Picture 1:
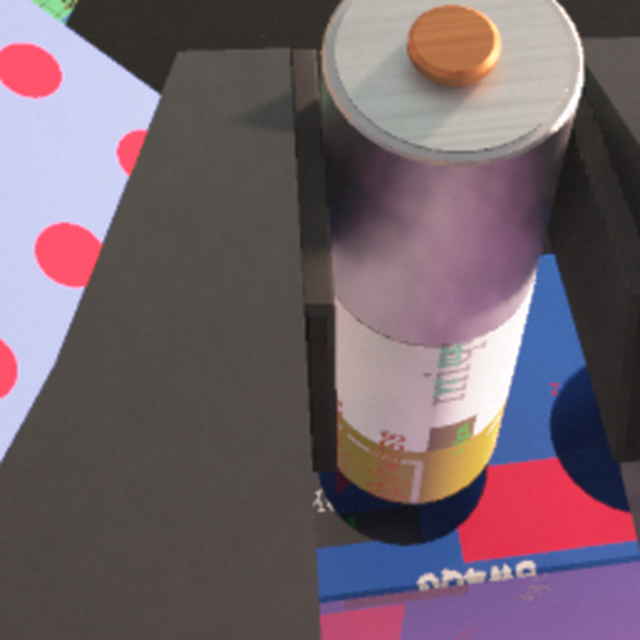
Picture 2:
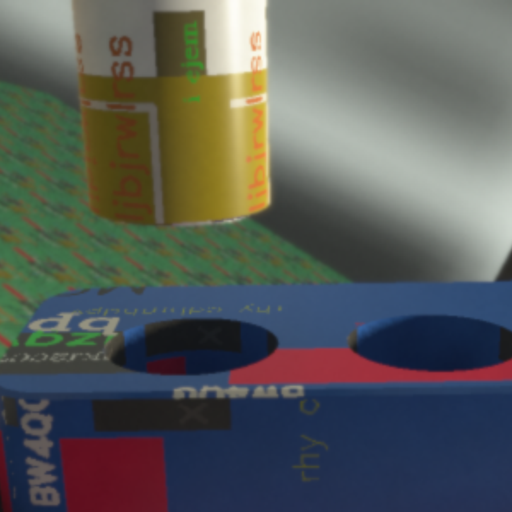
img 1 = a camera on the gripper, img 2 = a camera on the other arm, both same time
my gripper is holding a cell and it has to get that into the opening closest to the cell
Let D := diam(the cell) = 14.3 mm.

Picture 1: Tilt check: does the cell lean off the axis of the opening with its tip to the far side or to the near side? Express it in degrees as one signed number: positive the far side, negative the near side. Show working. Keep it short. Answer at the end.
If it were straight, the cell would be seen about 23° from end-on
It's seen about 23° from end-on
Its rear end leans 23 - 23 = 0°
So: 0
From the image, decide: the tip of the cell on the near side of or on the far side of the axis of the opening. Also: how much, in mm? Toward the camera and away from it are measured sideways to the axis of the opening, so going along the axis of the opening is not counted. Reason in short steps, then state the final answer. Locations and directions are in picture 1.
Picture 1: tip at [408, 418], opening at [402, 460]
Picture 2: tip at [180, 208], opening at [191, 344]
Let g be the gap along the axis, d the offset away from picture 1's camera, and s the offset to the right in picture 1
s ≈ 0.1 mm
In picture 1 it looks 3.4 mm out along the axis: 0.36 g + 0.93 d = 3.4
In picture 2 it looks 10.9 mm out along the axis: 0.95 g + 0.3 d - 0.12 s = 10.9
Solving: g = 11.8 mm, d = -0.9 mm
So: near side, 0.9 mm
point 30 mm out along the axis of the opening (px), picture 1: [420, 304]
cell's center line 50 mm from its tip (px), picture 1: [452, 52]
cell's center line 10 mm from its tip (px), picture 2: [173, 78]
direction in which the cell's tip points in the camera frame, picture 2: [0.01, 0.92, 0.38]
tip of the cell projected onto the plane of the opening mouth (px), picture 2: [188, 348]
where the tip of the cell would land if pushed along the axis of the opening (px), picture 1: [402, 472]
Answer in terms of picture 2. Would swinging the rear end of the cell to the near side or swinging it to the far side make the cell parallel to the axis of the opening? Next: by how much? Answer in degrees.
0°
